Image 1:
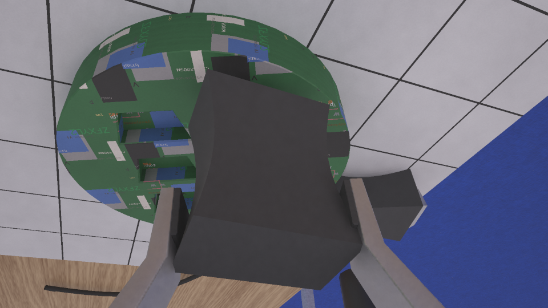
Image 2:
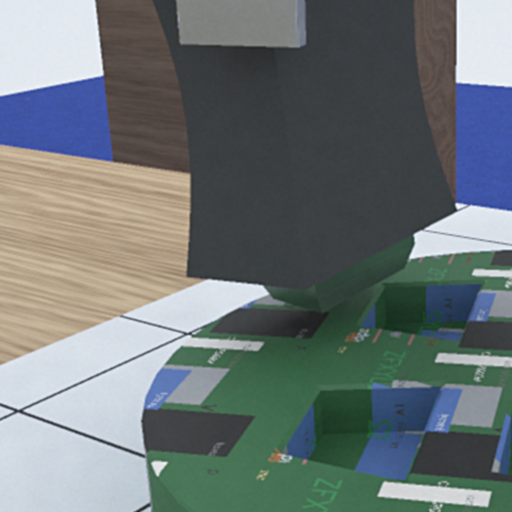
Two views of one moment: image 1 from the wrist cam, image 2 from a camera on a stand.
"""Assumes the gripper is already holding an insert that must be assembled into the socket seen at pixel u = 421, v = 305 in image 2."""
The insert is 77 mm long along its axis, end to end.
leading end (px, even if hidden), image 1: x=257, y=102
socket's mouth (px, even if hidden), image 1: x=267, y=121
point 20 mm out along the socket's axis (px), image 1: x=269, y=153
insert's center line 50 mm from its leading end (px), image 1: x=262, y=190
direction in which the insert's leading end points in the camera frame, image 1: [-0.07, -0.71, 0.70]
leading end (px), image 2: x=333, y=286
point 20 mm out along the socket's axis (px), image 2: x=420, y=214
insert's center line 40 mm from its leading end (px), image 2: x=306, y=95
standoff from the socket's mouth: 4.8 mm
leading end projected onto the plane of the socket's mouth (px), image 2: x=334, y=308
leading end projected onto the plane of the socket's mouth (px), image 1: x=256, y=94

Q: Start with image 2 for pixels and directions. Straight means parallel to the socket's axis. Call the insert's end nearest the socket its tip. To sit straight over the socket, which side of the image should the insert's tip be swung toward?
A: Left

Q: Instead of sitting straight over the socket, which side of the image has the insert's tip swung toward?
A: Right

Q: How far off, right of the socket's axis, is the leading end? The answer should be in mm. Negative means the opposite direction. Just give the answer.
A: -18.4

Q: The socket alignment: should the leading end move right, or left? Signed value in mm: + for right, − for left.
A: 18.4

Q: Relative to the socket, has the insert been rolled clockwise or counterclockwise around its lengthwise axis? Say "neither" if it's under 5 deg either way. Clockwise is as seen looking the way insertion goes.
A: clockwise

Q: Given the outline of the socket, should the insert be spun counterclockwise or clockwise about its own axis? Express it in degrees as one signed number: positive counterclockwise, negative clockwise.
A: 23

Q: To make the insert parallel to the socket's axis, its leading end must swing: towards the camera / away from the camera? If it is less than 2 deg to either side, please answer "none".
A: none

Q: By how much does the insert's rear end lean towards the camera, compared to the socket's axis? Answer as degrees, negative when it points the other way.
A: -1

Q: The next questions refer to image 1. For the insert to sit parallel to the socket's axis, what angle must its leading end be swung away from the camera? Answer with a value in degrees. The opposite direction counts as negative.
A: -6

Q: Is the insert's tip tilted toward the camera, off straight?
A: No.
